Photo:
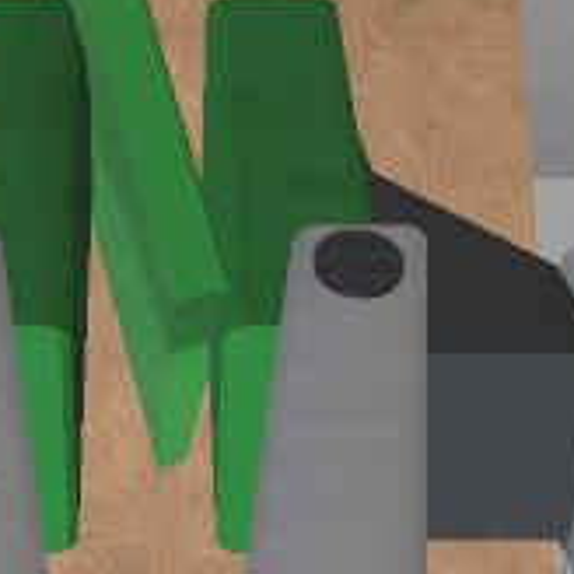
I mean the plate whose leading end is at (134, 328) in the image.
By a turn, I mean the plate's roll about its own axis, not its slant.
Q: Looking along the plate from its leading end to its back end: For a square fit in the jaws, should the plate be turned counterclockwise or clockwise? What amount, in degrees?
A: Counterclockwise, 15°

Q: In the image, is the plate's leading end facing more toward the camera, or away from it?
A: Away

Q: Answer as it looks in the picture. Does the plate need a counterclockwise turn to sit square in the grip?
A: No

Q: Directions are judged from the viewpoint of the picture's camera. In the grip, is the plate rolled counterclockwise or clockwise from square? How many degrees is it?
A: Counterclockwise, 15°
